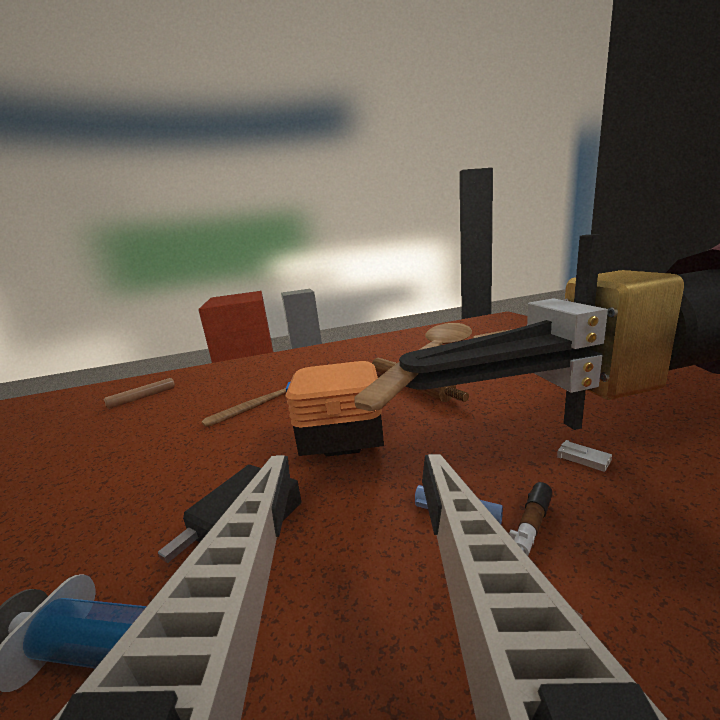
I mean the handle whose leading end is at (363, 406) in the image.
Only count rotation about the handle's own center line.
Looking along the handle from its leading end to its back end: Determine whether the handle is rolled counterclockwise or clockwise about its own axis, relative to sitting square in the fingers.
Clockwise

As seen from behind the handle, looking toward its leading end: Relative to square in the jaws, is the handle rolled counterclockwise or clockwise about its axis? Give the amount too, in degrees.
Counterclockwise, 4.1°
